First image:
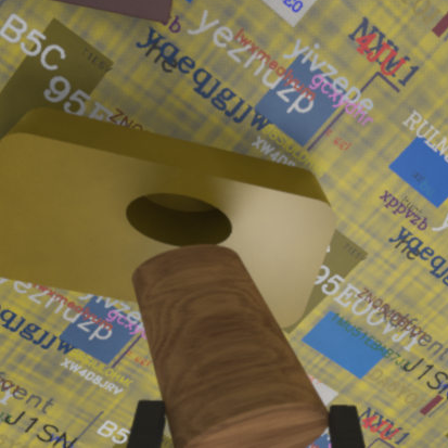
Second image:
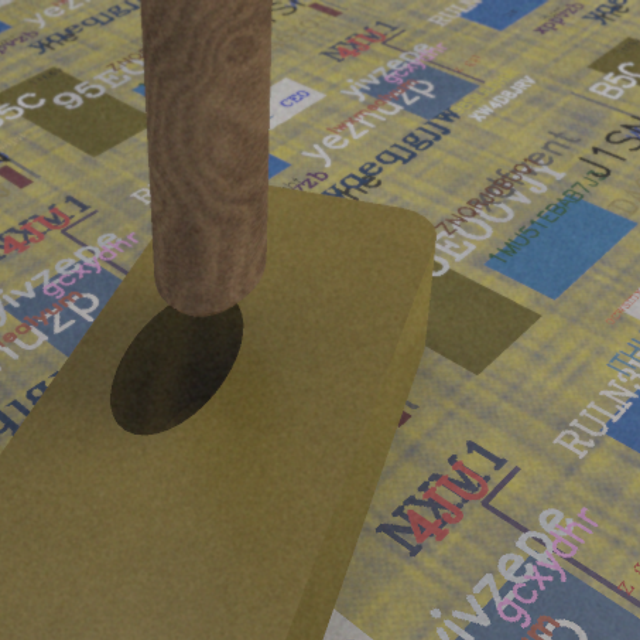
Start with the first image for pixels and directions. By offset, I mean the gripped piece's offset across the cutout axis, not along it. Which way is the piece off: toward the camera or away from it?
Away from the camera, 8.3 mm.

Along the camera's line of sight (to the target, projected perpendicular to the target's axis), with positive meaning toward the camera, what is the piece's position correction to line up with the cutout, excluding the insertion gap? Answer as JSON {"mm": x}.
{"mm": 8.3}

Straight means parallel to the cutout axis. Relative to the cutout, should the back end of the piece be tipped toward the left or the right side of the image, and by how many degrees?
Toward the left side, 13.8 degrees

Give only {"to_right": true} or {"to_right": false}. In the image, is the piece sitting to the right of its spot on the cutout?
{"to_right": true}

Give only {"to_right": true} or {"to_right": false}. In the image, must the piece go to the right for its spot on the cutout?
{"to_right": false}

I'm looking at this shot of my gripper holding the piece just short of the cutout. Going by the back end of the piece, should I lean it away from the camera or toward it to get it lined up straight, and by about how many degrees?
Toward the camera, 2.1°

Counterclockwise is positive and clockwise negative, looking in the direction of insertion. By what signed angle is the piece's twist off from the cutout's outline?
+15.2°

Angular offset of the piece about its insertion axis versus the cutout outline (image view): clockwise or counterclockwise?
counterclockwise

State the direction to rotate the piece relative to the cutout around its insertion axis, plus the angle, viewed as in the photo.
clockwise, 15.2°
